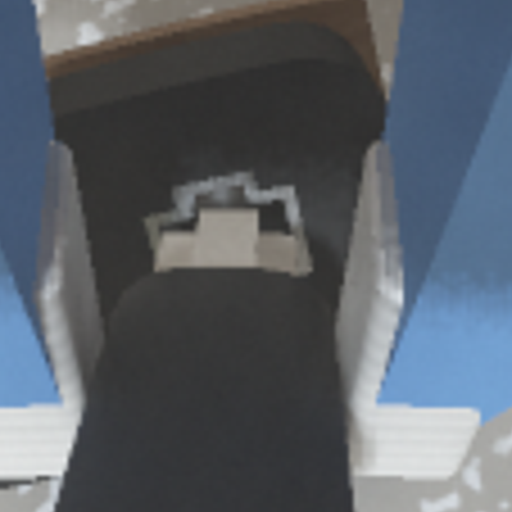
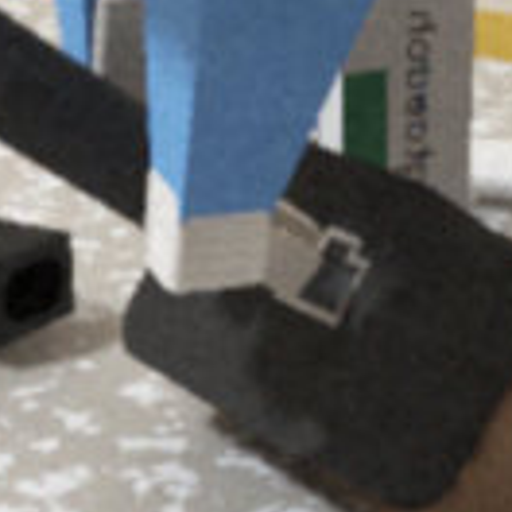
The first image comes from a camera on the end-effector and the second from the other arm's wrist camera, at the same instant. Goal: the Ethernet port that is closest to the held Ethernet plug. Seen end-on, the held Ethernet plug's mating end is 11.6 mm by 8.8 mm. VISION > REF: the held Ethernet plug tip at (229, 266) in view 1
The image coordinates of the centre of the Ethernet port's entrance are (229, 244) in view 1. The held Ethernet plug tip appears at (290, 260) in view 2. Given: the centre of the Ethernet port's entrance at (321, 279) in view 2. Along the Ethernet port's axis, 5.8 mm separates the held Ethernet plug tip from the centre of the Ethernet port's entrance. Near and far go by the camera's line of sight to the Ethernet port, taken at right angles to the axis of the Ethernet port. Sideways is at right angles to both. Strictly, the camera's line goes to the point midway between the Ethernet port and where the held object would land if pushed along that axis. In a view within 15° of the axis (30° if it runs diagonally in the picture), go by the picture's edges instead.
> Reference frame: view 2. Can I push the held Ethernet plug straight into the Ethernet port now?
Not yet. Twist the held Ethernet plug 14° counterclockwise, as seen from its back end. Then guide it straight in.
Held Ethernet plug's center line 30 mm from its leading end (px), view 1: (214, 424)
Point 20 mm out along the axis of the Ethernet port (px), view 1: (229, 331)
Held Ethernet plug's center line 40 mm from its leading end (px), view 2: (48, 106)
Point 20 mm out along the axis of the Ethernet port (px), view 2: (210, 212)
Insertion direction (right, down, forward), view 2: [0.69, 0.39, 0.61]
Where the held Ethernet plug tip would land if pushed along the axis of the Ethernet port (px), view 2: (321, 279)
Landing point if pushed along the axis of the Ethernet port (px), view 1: (229, 244)
